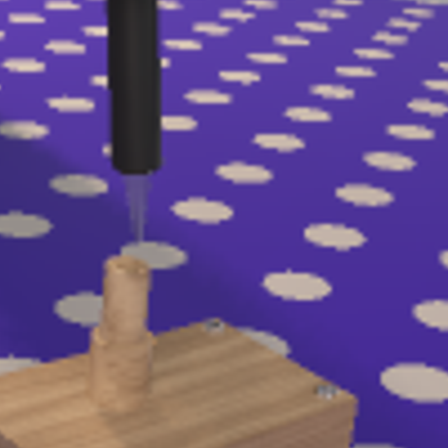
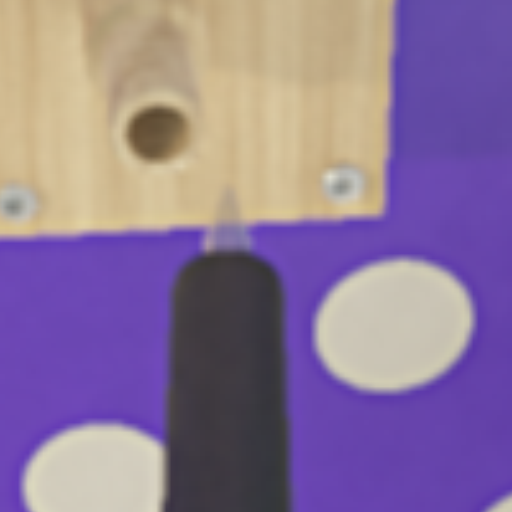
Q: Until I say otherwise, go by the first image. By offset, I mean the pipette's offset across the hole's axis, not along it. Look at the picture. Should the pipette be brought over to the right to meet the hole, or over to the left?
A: left

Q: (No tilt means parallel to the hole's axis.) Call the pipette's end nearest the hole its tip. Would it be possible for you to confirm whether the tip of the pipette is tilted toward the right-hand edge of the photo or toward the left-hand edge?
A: It is tilted toward the right-hand edge.

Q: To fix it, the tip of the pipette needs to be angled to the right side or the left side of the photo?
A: It needs to be angled to the left side.

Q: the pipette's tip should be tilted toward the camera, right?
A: no

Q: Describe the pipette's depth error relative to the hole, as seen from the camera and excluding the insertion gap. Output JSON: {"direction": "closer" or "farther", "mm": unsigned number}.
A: {"direction": "closer", "mm": 6.6}
